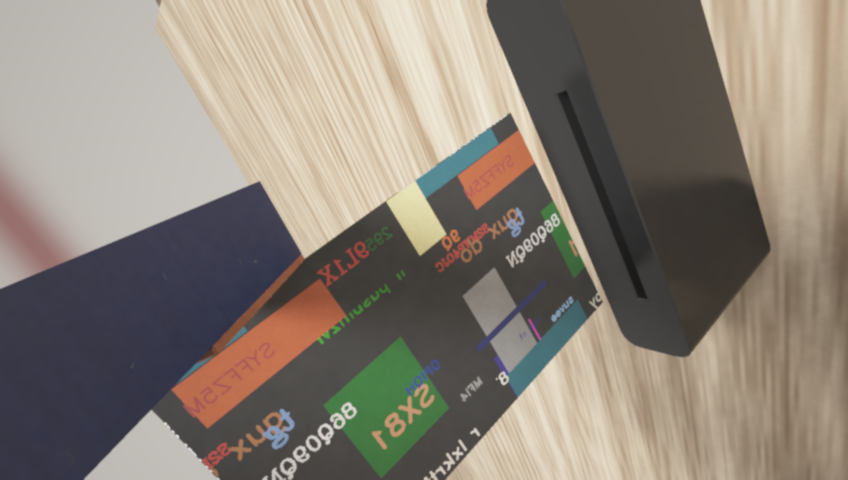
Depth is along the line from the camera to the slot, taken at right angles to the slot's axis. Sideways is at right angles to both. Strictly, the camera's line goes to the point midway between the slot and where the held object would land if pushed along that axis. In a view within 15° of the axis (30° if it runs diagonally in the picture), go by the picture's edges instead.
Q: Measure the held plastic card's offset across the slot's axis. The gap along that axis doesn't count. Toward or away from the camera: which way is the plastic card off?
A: Away from the camera
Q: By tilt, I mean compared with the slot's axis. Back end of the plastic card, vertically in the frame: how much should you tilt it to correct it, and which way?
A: 2.7°, up
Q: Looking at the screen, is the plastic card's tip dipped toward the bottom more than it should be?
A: No
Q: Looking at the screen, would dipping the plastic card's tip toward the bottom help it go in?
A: Yes
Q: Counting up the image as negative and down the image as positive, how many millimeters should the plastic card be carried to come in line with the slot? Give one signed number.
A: +5.0 mm
